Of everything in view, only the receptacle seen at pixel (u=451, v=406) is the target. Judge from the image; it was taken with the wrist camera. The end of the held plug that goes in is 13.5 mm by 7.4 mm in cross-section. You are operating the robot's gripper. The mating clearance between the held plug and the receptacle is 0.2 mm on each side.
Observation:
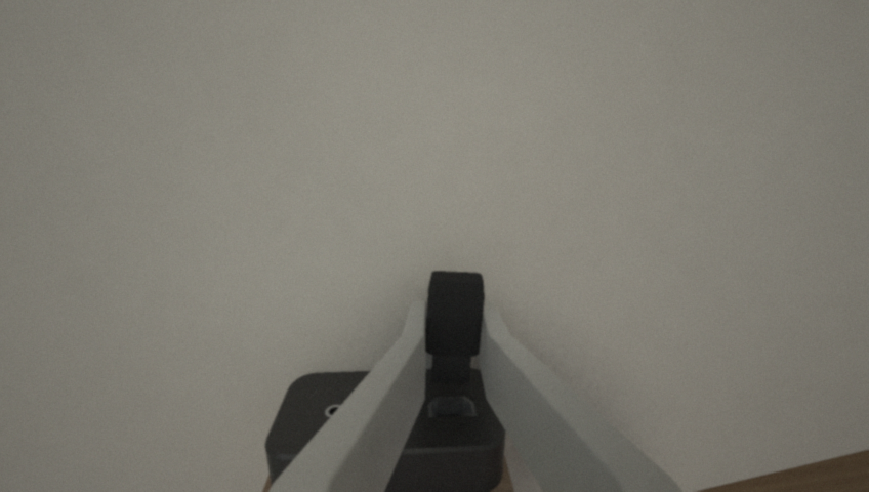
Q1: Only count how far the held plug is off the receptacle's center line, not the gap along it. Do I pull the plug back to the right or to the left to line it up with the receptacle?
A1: right
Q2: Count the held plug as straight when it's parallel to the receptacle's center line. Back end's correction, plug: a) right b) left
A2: b
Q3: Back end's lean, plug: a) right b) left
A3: a
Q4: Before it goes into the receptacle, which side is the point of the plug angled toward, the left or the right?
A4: It's angled toward the left.
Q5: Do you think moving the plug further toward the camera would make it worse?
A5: No
